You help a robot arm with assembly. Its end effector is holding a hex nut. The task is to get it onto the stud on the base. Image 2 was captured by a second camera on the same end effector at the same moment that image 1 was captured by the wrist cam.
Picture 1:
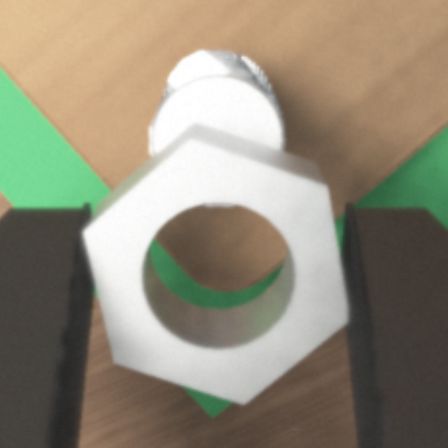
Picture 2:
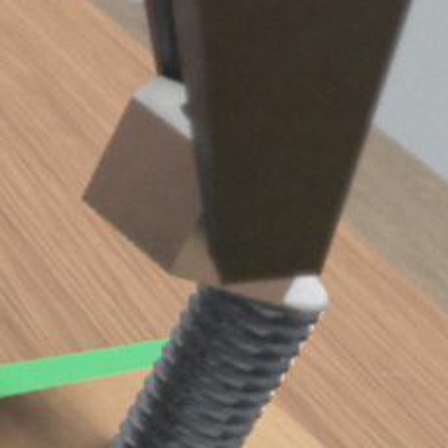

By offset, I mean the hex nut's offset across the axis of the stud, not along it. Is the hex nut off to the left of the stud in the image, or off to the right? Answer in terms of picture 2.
It's off to the left.
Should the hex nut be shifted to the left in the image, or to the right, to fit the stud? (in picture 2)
It should be shifted to the right.
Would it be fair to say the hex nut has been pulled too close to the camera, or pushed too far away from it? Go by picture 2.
pulled
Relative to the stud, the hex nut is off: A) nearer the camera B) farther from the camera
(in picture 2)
A
